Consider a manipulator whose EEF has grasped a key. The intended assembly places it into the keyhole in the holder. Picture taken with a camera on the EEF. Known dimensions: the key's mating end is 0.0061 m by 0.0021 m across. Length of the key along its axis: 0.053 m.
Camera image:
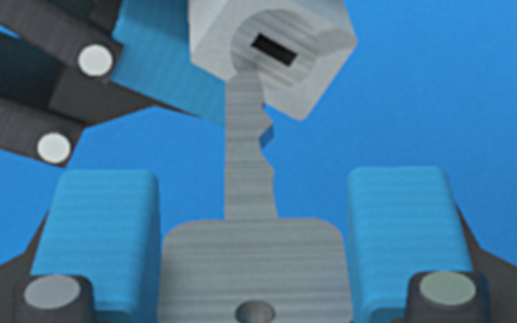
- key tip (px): (248, 76)
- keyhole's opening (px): (274, 49)
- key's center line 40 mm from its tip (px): (253, 266)
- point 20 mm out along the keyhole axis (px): (287, 121)
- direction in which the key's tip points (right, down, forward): [-0.02, -0.32, 0.95]
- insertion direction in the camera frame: [-0.06, -0.27, 0.96]
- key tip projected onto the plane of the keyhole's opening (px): (248, 70)
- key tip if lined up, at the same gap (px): (275, 55)
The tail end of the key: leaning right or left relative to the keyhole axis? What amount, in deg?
left, 3°
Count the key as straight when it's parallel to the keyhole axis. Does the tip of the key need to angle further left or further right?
Further left
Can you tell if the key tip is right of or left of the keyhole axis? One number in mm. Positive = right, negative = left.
-4.0
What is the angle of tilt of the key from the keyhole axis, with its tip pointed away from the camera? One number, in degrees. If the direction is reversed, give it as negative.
-2
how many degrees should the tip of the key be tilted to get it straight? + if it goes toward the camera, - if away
-2°
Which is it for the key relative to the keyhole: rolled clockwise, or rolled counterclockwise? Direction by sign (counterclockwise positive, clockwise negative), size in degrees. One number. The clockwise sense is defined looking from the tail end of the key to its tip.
+33
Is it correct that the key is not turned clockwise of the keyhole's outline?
Yes
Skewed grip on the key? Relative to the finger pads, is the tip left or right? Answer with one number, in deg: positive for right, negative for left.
-1
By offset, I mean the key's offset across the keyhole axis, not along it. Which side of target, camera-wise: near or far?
Far.
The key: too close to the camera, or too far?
Too far
